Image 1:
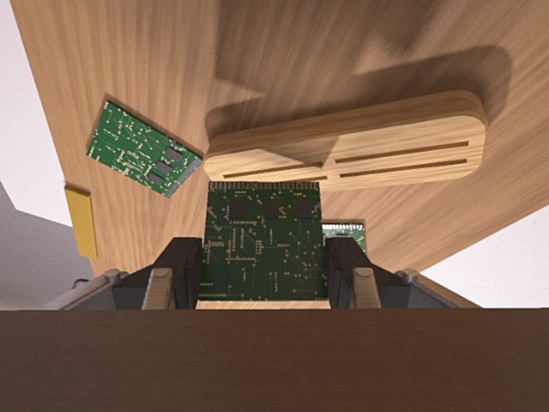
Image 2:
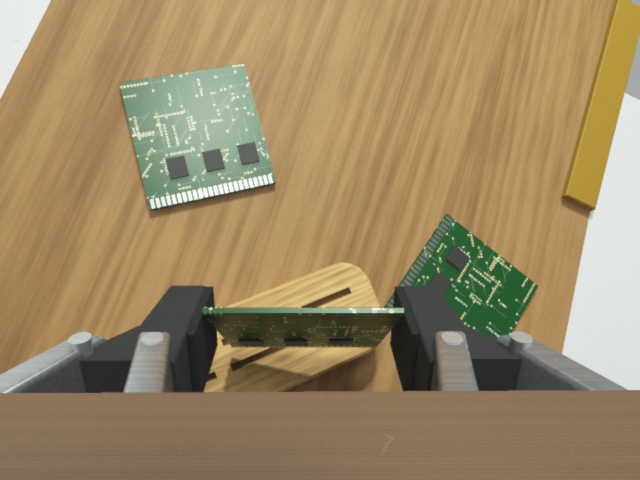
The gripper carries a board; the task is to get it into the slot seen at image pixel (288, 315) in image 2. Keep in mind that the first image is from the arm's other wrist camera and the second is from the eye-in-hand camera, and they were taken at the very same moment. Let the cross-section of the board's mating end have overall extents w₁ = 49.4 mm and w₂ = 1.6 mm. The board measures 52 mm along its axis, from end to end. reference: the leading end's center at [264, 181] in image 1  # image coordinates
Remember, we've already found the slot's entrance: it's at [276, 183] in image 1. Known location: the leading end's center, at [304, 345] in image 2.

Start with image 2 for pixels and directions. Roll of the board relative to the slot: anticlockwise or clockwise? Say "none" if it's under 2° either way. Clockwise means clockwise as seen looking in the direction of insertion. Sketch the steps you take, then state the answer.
Across its leading end, its midline runs from [234, 345] to [374, 345]
Matched to the slot, that would run from [238, 374] to [368, 317]
So it's rolled about 23° clockwise
So: Clockwise

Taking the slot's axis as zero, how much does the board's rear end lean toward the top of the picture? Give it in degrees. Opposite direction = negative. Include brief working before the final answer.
Leading end at [304, 345]
50 mm back along its center line: [303, 312]
If it were straight, that would be at [341, 356]
The difference has a component of 43.7 px toward the top of the picture
At about 4.14 px/mm, that's 43.7 / 4.14 = 10.6 mm
Its rear end leans asin(10.6 / 50) = 12° that way, so its leading end points toward the bottom of the picture
So: 12

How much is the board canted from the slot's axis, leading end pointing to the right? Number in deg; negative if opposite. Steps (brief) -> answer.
Leading end at [304, 345]
50 mm back along its center line: [303, 312]
If it were straight, that would be at [341, 356]
The difference has a component of 35.9 px to the left
At about 3.97 px/mm, that's 35.9 / 3.97 = 9.0 mm
Its rear end leans asin(9.0 / 50) = 10° that way, so its leading end points to the right
So: 10

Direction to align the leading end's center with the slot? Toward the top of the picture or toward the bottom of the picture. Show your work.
Leading end at [304, 345], slot at [288, 315]
Gap along the axis ≈ 8.7 mm
Pushed straight in, it lands at [300, 343]
Its miss has a component of 28.3 px toward the bottom of the picture
Scale that way ≈ 2.81 px/mm
Offset = 28.3 / 2.81 = 10.1 mm
So: Up
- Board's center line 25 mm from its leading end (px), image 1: [263, 234]
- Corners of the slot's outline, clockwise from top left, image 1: [230, 187], [326, 175], [327, 179], [232, 190]
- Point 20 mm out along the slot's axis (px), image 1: [269, 216]
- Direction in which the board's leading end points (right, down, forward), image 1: [-0.01, -0.91, 0.41]
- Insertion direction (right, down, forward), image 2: [-0.21, 0.16, 0.97]
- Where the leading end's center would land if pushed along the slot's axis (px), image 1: [267, 167]

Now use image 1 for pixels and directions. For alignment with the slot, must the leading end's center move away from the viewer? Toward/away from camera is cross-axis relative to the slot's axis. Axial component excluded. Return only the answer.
Yes

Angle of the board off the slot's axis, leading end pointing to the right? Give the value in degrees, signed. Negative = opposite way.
-12

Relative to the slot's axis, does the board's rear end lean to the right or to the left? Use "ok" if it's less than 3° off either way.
Right
